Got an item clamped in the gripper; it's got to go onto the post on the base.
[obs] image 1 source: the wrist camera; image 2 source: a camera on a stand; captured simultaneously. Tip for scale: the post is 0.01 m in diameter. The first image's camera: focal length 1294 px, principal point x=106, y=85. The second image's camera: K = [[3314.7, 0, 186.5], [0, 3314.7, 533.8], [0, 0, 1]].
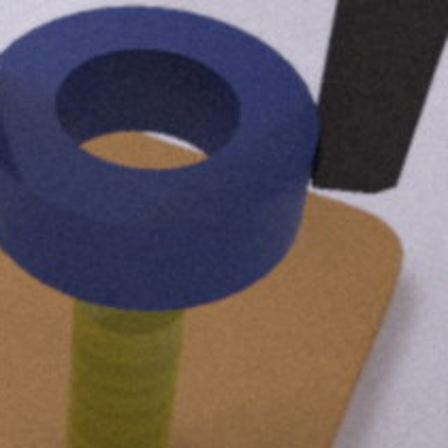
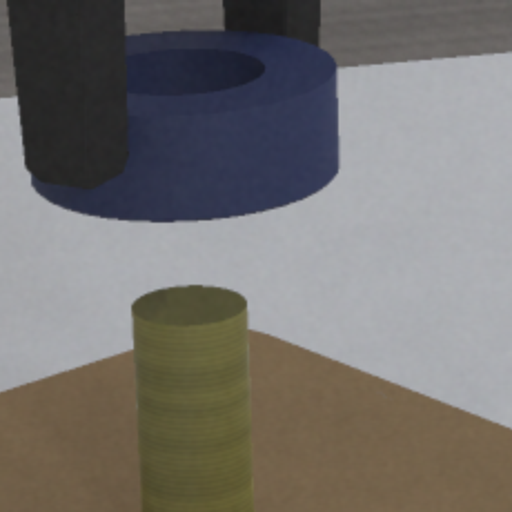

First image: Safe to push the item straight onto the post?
Yes. It's lined up and straight, so push it straight on.

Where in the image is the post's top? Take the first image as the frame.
x=131, y=290

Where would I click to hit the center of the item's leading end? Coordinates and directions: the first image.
x=140, y=189

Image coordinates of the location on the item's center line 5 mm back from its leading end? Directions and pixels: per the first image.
x=144, y=144

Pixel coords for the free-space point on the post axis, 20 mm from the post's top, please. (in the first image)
x=147, y=113

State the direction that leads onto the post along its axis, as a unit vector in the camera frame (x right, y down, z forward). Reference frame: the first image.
[-0.05, 0.78, 0.62]

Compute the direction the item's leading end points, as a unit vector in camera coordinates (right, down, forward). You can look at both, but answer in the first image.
[-0.05, 0.77, 0.63]

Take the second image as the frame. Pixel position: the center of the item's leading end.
x=185, y=174

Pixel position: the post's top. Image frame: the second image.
x=189, y=305

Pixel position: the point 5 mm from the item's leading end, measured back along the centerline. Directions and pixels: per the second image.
x=182, y=117

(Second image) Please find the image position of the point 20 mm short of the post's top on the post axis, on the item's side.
x=180, y=80

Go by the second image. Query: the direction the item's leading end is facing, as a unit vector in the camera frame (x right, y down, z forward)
[0.05, 0.92, 0.40]

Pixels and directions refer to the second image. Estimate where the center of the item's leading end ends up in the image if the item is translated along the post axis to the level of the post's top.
x=190, y=305

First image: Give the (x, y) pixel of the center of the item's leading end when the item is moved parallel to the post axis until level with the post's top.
x=131, y=289
